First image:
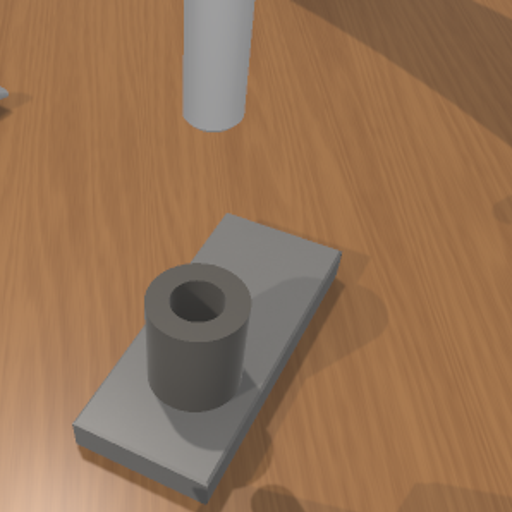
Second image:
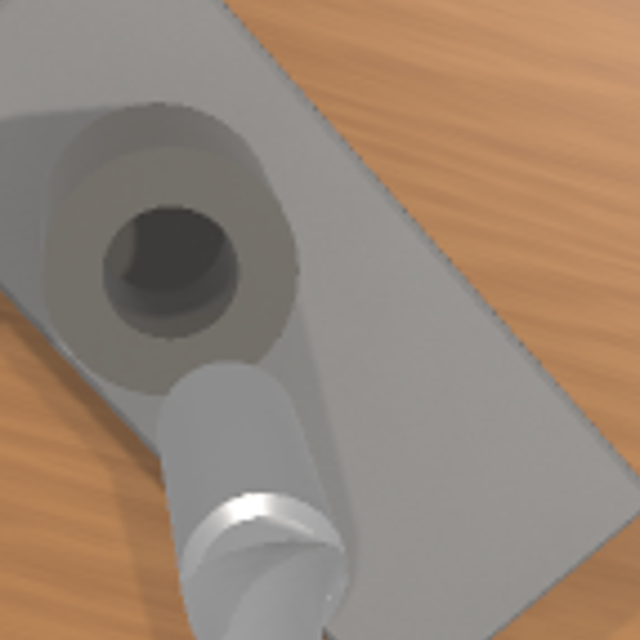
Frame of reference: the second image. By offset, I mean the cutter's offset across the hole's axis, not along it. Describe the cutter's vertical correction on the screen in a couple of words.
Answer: Move it up
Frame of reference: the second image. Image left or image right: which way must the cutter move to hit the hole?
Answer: Image left
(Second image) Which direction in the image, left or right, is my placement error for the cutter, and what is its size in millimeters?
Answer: Right, 2 mm
